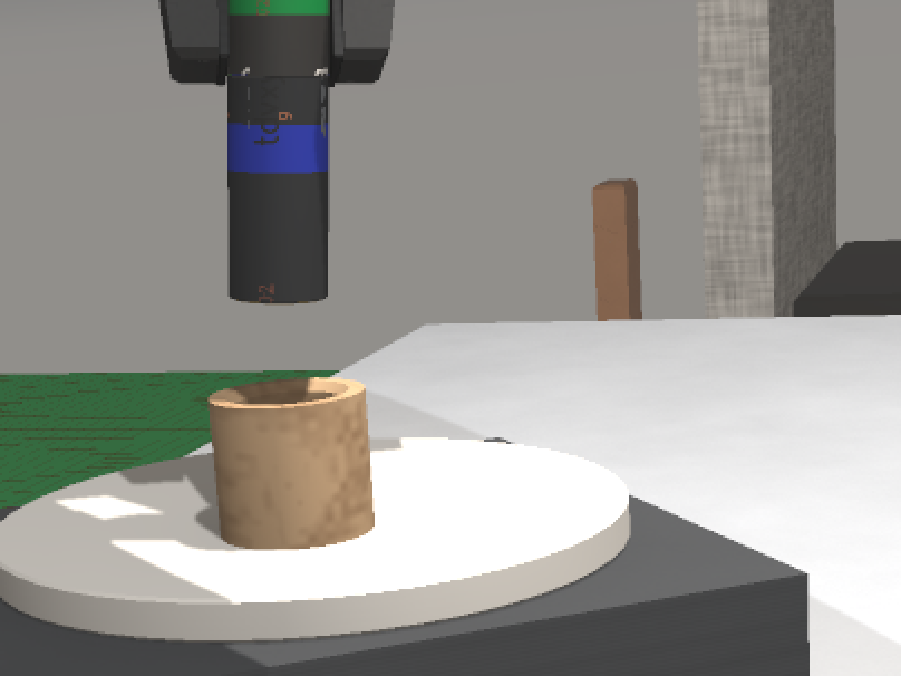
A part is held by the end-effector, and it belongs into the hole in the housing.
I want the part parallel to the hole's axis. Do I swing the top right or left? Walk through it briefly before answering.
Tip at [278, 298]
30 mm back along its center line: [278, 84]
If it were straight, that would be at [260, 85]
The difference has a component of 17.4 px right
At about 7.14 px/mm, that's 17.4 / 7.14 = 2.4 mm
Its top leans asin(2.4 / 30) = 5° that way, so its tip points left
Final answer: Left
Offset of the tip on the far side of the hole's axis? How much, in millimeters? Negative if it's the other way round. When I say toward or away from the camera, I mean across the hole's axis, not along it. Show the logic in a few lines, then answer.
Tip at [278, 298], hole at [286, 392]
Gap along the axis ≈ 13.4 mm
Pushed straight in, it lands at [285, 390]
Its miss has a component of 2.1 px to the far side
Scale that way ≈ 1.23 px/mm
Offset = 2.1 / 1.23 = 1.7 mm
Final answer: 1.7
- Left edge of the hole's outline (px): [233, 396]
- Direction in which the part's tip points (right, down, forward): [-0.01, 0.97, 0.24]
